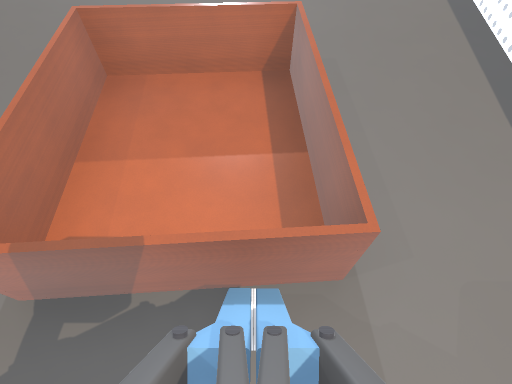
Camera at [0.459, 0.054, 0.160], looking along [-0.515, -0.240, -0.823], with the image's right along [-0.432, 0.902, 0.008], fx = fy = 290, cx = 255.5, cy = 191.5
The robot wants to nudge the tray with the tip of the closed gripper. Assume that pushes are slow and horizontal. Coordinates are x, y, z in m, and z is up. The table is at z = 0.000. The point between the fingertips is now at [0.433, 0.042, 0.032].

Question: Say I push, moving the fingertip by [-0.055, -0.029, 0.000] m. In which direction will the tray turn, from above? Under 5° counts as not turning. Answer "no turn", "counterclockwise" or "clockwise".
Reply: counterclockwise

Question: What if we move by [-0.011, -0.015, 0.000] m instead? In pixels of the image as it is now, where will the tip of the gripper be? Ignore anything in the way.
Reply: [233, 269]

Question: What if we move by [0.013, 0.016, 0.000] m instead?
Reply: [274, 359]

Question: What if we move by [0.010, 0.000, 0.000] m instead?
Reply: [242, 332]
